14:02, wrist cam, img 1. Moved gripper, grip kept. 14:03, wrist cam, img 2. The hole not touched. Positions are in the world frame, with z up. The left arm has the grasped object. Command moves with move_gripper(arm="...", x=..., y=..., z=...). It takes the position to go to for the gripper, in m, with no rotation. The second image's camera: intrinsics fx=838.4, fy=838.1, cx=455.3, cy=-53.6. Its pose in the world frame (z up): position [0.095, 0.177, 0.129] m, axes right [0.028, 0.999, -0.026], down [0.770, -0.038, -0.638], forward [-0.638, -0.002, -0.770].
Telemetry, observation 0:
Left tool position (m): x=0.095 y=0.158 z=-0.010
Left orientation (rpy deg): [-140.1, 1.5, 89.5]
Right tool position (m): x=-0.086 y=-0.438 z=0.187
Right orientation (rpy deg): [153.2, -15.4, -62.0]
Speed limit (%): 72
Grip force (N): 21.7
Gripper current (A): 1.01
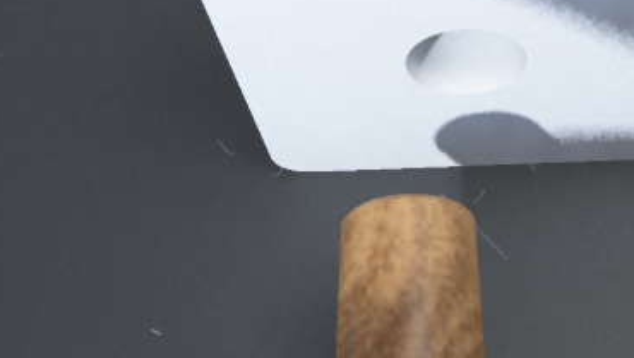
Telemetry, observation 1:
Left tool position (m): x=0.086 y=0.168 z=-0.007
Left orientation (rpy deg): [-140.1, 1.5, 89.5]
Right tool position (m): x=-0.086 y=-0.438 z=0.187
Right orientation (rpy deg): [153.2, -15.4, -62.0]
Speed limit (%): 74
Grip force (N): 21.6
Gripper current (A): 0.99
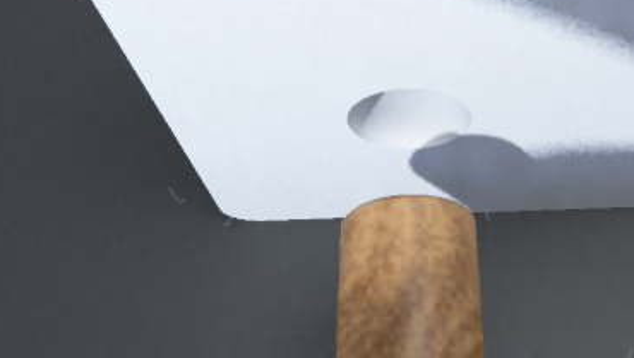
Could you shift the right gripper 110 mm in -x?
move_gripper(arm="right", x=-0.196, y=-0.438, z=0.187)
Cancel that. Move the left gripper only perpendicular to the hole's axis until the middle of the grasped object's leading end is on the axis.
move_gripper(arm="left", x=0.086, y=0.168, z=-0.007)
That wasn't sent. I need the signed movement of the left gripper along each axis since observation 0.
x=-0.009 y=0.010 z=0.003
